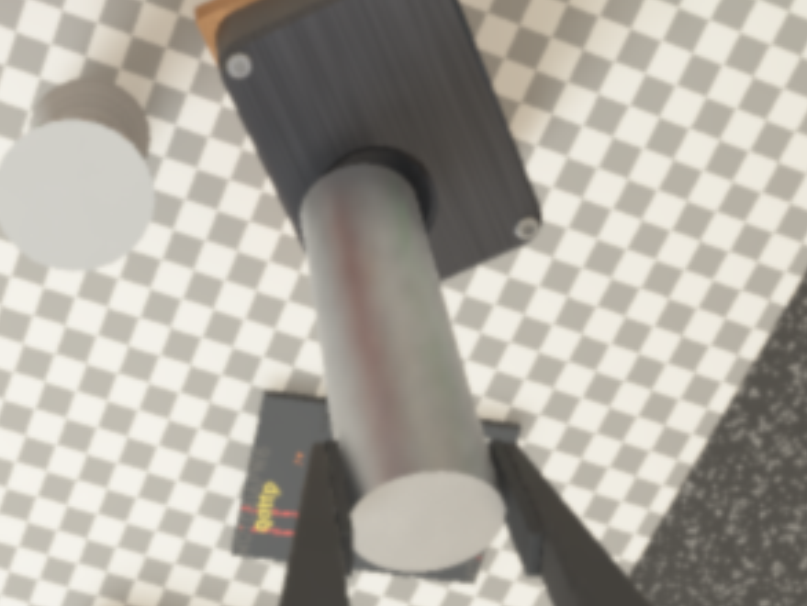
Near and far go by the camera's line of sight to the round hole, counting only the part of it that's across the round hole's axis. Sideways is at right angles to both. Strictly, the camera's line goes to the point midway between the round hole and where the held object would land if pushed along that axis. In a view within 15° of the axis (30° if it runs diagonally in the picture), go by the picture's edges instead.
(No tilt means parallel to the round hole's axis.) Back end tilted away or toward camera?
away

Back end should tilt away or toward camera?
toward

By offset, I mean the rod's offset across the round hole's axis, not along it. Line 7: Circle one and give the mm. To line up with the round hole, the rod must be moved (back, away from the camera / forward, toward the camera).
Back, away from the camera, 3.2 mm

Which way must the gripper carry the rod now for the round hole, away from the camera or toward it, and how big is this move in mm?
Away from the camera, 3.2 mm.

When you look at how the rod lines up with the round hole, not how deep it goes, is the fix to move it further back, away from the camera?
Yes

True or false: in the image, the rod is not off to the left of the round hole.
False

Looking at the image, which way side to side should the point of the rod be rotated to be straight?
Left
